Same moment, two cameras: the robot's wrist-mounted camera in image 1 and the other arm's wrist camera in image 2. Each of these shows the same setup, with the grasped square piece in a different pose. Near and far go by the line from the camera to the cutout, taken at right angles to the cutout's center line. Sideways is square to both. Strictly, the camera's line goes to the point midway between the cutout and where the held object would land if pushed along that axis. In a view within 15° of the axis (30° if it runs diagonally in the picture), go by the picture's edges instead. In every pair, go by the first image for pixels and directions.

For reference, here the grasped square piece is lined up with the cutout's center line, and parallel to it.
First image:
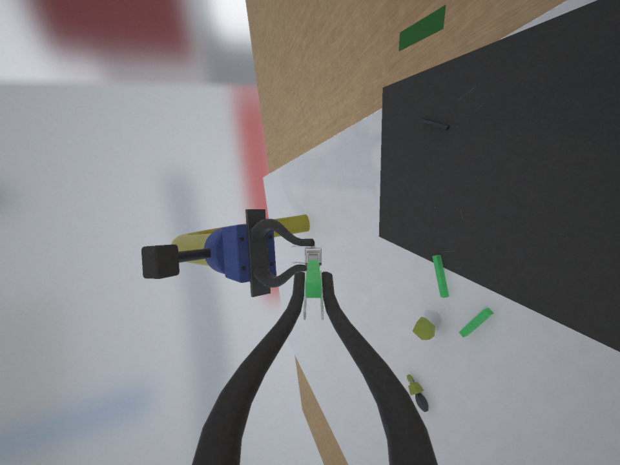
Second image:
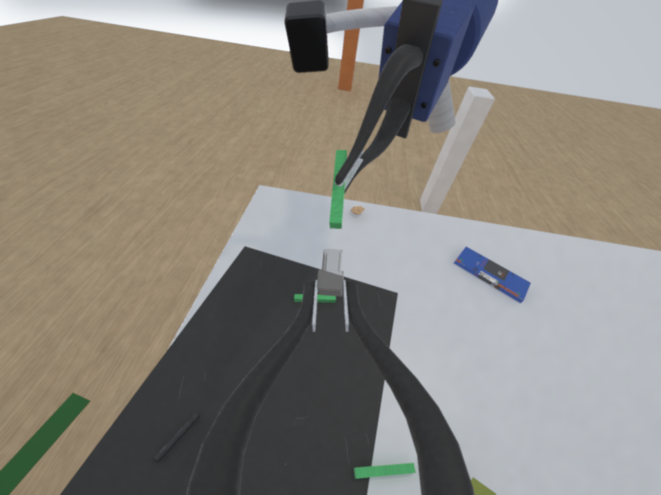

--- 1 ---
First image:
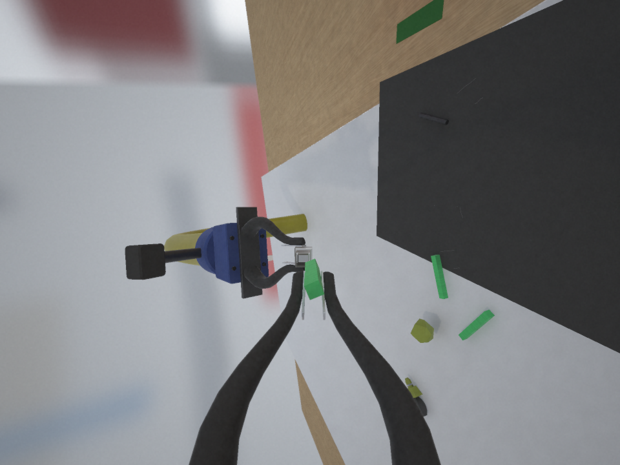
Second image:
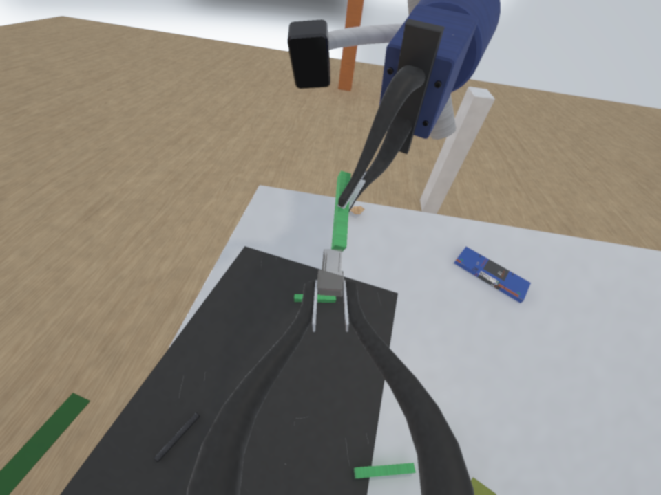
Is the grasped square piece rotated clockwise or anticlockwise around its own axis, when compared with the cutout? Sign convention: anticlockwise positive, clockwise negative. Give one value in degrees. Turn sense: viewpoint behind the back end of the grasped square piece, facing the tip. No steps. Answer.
22
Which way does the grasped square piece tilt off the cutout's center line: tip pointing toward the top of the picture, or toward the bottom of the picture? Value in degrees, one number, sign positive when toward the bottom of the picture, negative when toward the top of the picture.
0
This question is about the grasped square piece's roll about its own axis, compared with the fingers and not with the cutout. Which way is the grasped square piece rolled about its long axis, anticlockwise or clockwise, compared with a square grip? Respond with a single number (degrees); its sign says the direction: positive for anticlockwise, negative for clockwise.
22
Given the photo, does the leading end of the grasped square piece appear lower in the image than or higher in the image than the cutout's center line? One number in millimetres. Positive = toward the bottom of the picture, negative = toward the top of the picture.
2.5
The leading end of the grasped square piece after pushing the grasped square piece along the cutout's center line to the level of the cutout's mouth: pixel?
[312, 263]
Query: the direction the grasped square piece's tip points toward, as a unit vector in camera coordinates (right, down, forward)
[-0.01, -0.08, 1.00]

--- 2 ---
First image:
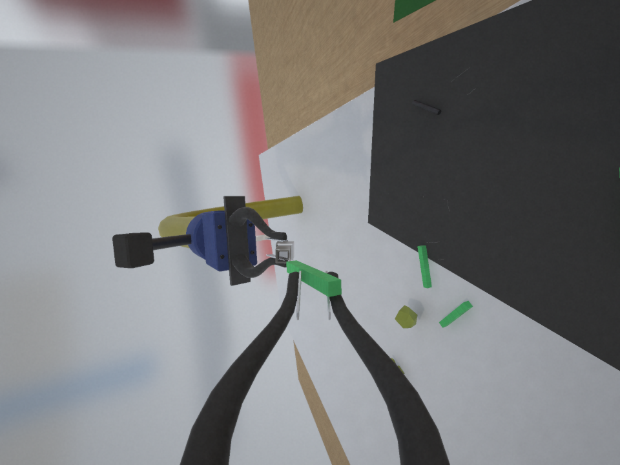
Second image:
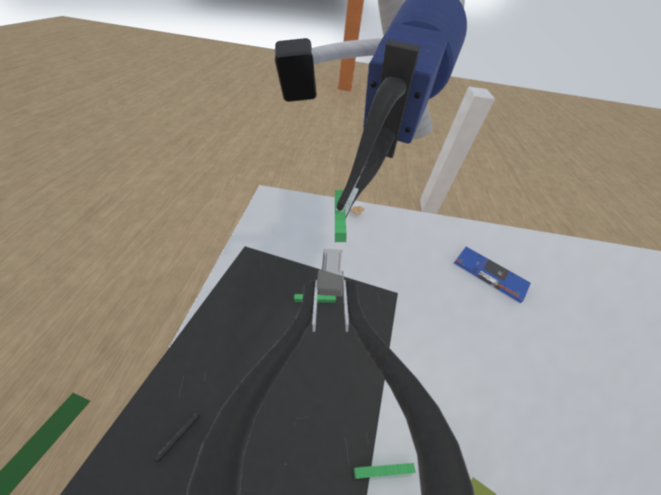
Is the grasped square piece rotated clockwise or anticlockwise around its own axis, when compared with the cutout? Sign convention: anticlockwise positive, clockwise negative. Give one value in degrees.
1
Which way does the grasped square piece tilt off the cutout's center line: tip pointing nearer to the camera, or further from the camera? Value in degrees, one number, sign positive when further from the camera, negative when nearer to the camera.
15
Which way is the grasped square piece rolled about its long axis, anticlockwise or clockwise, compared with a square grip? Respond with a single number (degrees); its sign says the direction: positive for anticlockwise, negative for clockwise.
1
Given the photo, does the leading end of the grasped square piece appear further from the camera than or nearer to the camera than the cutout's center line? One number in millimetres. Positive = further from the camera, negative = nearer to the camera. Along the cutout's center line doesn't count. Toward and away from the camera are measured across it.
0.2
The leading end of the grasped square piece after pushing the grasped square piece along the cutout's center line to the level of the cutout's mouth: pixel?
[293, 260]
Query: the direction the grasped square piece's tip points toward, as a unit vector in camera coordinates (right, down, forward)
[-0.44, -0.07, 0.90]

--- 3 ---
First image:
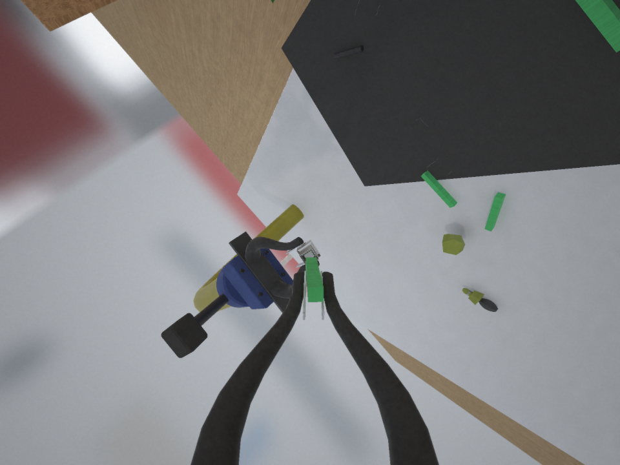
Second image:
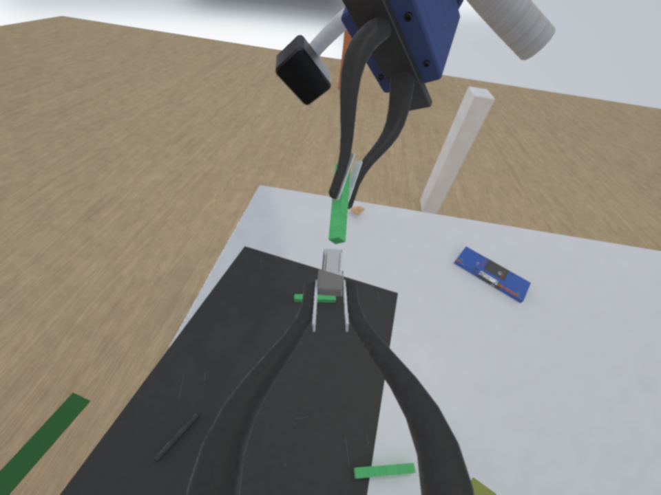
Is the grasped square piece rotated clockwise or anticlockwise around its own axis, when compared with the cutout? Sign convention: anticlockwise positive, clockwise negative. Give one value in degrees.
-33
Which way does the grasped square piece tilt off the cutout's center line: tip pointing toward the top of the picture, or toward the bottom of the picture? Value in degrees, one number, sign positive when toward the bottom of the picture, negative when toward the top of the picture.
0
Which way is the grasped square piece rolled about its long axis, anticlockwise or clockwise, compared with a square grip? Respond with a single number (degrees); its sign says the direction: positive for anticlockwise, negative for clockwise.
0
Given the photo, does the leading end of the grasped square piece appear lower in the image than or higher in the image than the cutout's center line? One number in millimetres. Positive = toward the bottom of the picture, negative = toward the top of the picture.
1.2
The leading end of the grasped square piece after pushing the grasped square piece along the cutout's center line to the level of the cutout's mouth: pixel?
[310, 259]
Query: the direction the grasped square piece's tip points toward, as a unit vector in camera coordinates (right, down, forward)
[-0.03, -0.15, 0.99]
